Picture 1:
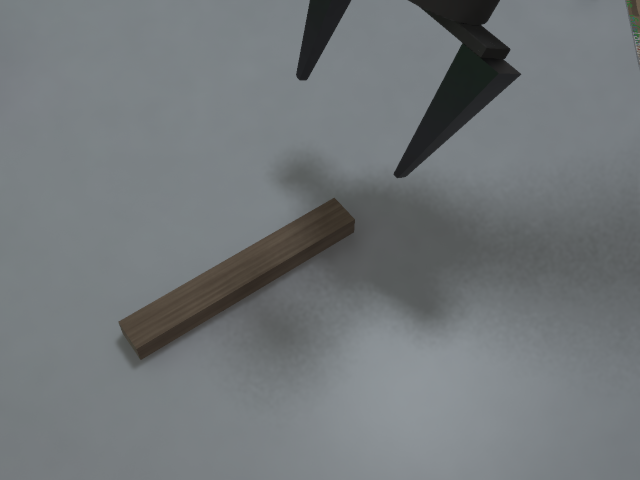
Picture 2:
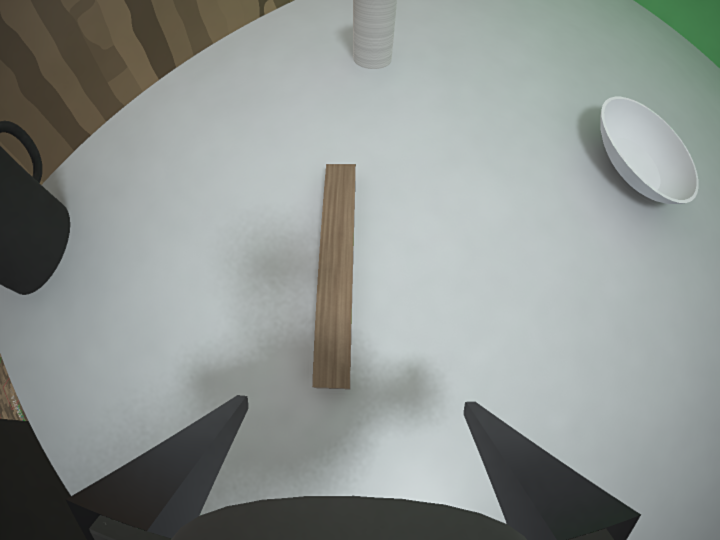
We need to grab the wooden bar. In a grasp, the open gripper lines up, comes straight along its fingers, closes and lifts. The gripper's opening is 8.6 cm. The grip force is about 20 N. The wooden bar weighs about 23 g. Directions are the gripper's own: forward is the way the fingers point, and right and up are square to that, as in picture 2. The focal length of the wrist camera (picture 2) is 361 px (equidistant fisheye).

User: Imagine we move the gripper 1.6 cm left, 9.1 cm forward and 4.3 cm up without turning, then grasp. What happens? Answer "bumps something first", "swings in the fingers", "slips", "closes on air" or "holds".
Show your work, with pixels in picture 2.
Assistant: Open fingertips: (263, 262) and (405, 266)
Their height above the table: 0.9 cm
Way in: clear.
The fingers overlap it by 0.6 cm from their tips.
Width at the pads: 2.0 cm
Once gripped, the pads press on it head-on.
Weight: about 23 g
Center of mass: (336, 266)
The pads can hold that.
Answer: holds
